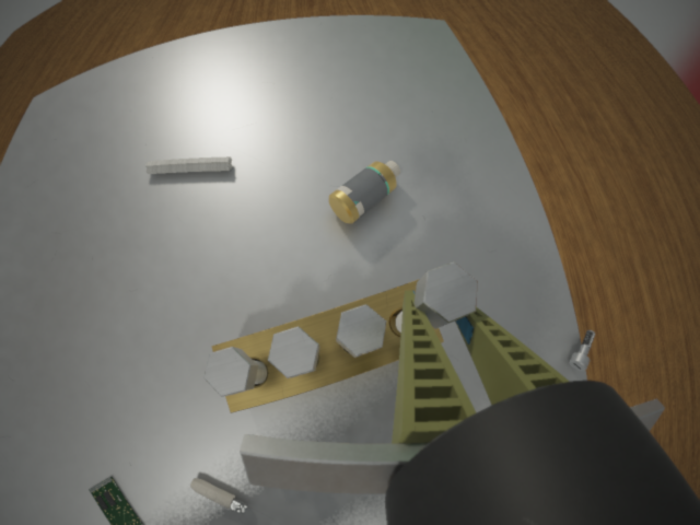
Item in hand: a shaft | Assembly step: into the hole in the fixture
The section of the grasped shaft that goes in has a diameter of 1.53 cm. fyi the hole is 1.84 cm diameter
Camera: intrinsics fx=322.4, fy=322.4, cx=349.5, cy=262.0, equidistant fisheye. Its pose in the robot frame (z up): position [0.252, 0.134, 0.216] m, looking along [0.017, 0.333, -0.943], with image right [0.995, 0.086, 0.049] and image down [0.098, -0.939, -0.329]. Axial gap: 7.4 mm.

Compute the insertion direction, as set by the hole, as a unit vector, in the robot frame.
[0.00, 0.00, -1.00]

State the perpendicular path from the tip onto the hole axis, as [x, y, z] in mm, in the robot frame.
[-0.4, 1.4, 0.0]

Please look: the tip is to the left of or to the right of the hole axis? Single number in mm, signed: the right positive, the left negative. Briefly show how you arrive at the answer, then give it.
Tip at (407, 322), hole at (404, 322)
Gap along the axis ≈ 7.4 mm
Pushed straight in, it lands at (405, 324)
Its miss has a component of 0.4 px to the right
Scale that way ≈ 1.49 px/mm
Offset = 0.4 / 1.49 = 0.3 mm
Answer: +0.3
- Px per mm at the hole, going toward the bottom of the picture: 1.5
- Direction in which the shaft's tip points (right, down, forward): [-0.05, 0.33, 0.94]
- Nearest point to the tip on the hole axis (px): (407, 320)
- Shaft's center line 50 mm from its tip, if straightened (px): (430, 306)
